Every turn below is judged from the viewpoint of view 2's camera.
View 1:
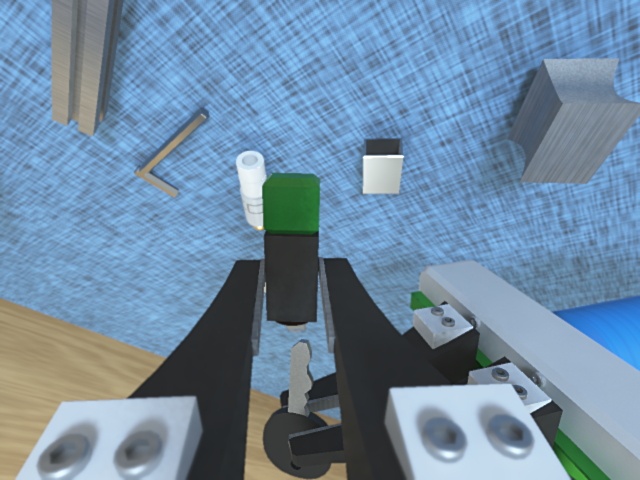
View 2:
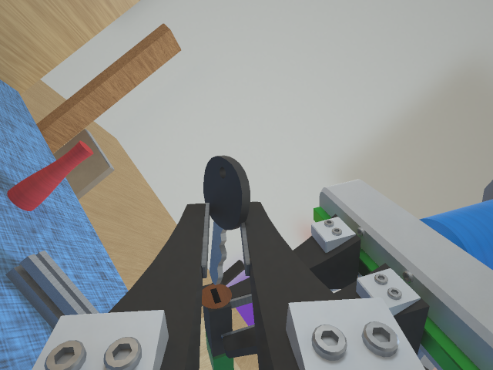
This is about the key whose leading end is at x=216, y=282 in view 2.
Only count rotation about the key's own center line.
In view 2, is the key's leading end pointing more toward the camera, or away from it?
away
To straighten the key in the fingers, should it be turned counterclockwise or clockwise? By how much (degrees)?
31.0° clockwise
